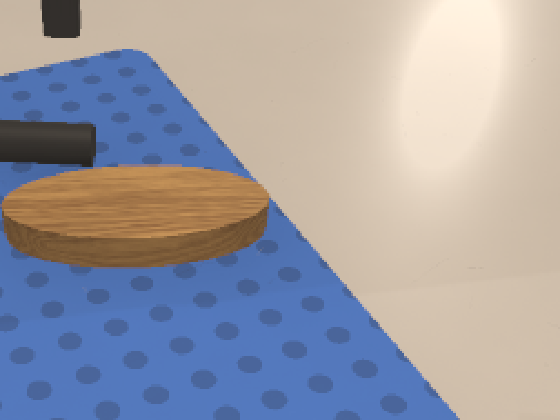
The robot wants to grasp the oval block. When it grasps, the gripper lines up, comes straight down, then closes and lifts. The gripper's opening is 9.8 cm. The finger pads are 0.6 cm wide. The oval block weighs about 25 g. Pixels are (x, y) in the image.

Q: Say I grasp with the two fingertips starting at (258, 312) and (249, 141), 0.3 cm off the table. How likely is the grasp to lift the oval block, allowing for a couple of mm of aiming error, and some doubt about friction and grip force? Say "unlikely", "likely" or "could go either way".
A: could go either way
